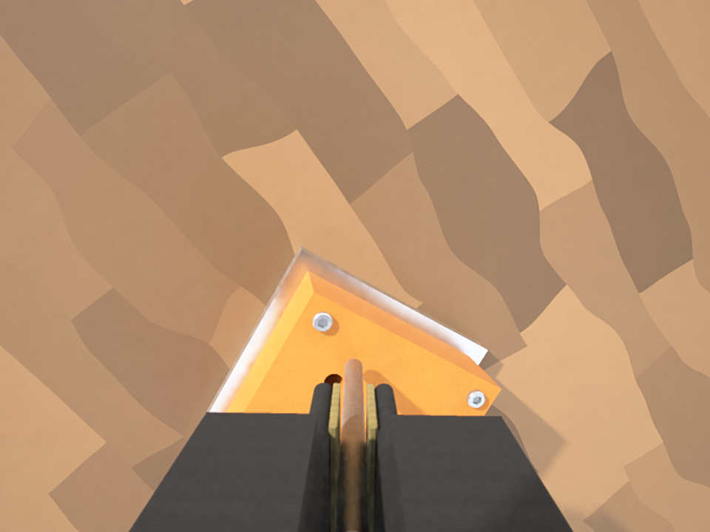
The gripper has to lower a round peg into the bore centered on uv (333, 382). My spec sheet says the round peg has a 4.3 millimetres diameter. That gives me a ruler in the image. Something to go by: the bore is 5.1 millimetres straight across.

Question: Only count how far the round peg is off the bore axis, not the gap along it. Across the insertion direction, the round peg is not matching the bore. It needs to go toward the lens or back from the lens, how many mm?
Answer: Back from the lens, 4.4 mm.
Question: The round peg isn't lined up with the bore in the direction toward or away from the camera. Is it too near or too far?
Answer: Too near
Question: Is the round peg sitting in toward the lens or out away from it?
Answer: in
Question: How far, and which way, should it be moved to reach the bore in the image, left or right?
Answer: 6.0 mm left
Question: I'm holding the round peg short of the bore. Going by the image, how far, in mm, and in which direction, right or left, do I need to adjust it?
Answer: 6.0 mm, left
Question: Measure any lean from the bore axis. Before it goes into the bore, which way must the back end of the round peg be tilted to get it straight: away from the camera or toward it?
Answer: The back end must be tilted 6° away from the camera.
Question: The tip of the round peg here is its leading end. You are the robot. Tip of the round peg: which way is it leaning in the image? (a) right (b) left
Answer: a
